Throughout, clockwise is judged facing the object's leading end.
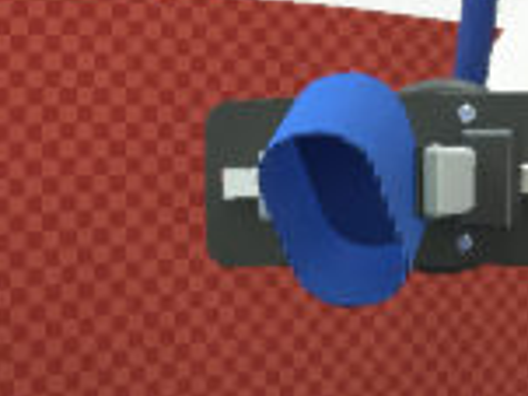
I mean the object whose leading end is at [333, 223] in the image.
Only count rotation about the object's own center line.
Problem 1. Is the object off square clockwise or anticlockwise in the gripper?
Anticlockwise
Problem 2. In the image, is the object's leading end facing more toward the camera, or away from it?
Toward
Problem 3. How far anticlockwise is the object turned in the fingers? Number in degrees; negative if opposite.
+12
